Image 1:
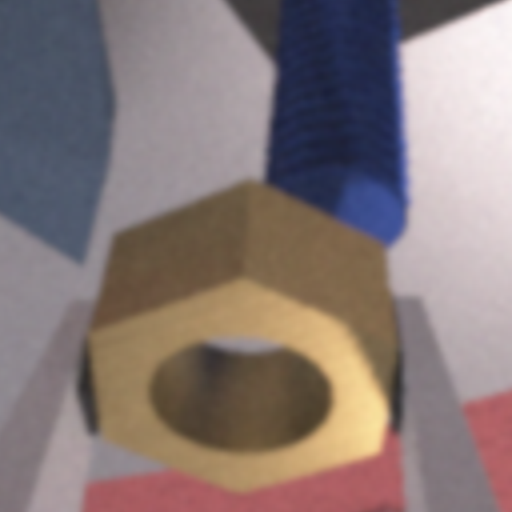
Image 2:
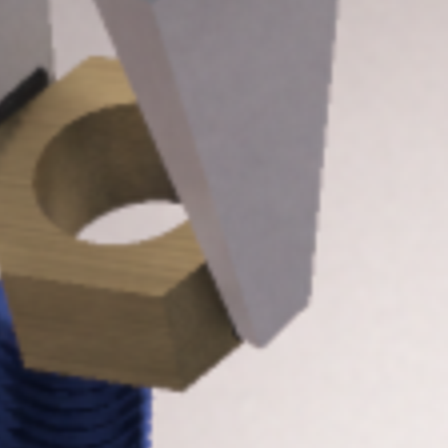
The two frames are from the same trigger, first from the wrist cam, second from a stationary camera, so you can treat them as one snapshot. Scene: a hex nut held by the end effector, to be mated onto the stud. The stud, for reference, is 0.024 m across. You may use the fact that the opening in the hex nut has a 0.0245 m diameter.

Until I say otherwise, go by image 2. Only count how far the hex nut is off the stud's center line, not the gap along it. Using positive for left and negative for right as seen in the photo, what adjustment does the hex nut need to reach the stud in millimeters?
+10 mm
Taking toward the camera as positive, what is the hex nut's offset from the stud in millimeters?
8 mm
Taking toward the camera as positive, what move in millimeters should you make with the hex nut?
-8 mm
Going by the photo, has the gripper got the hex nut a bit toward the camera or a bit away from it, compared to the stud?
A bit toward the camera, 8 mm.
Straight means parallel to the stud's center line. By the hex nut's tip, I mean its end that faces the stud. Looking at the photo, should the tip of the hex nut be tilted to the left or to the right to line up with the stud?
To the left.
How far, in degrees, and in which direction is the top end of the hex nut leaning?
10° to the left
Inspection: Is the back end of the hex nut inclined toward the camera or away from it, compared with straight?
The back end is inclined 6° toward the camera.
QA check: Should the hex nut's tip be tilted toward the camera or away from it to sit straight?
The tip should be tilted 6° toward the camera.
